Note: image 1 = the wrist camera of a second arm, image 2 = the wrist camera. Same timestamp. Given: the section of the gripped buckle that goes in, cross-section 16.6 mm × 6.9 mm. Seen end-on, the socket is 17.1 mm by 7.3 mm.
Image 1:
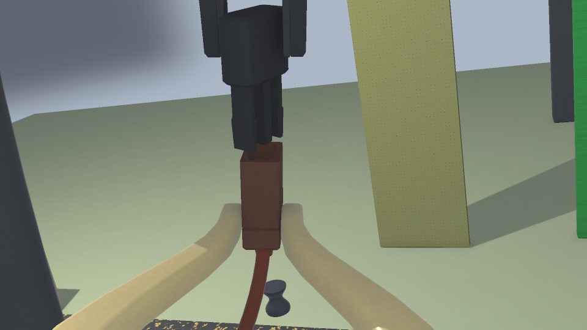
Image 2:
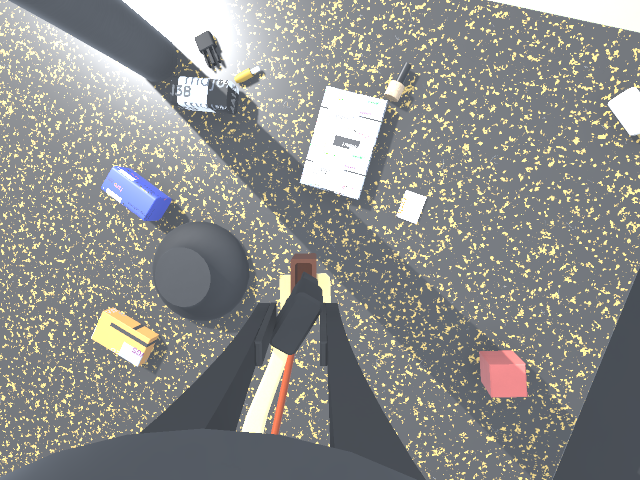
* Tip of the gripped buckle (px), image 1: (259, 141)
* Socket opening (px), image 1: (262, 151)
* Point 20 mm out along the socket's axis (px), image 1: (261, 84)
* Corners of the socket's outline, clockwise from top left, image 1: (252, 143), (276, 143), (272, 160), (246, 160)
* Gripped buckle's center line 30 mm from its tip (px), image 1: (255, 38)
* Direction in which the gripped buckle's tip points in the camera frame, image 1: [0.02, 0.92, 0.40]
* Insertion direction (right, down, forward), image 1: [0.00, 0.95, 0.30]
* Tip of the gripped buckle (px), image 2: (301, 290)
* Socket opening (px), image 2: (303, 283)
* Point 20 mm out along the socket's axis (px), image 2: (301, 292)
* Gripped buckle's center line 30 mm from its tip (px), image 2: (297, 316)
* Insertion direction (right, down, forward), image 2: [-0.01, -0.05, 1.00]
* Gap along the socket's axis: 3.6 mm
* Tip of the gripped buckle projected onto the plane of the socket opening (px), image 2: (302, 288)
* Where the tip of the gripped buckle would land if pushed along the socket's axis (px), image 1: (259, 153)

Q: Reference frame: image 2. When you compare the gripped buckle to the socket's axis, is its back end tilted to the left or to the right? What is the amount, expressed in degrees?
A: Left, 0.5 degrees

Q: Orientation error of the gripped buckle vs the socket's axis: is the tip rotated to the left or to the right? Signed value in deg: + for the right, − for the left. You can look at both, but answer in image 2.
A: 0.5

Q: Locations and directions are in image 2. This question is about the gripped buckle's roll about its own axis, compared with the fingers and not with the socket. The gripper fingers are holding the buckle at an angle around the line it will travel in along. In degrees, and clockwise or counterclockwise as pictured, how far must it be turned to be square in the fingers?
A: 31.0 degrees, counterclockwise

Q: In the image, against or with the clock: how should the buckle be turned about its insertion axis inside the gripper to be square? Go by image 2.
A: against the clock

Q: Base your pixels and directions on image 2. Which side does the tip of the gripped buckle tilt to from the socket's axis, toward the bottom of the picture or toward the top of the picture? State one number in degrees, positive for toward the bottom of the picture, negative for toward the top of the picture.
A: -5.9

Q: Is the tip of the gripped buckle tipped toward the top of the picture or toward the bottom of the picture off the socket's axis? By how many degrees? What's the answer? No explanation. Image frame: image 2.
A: Up, 5.9 degrees

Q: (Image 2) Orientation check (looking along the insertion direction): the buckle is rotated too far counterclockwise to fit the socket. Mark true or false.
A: False

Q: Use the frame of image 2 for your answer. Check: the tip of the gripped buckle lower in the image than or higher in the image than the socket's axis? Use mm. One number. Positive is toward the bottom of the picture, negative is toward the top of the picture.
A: 2.4

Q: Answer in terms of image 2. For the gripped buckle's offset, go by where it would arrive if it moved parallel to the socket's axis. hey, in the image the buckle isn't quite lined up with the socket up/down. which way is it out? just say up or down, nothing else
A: down

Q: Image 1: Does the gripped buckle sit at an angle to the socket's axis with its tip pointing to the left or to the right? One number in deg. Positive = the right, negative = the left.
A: 1.0
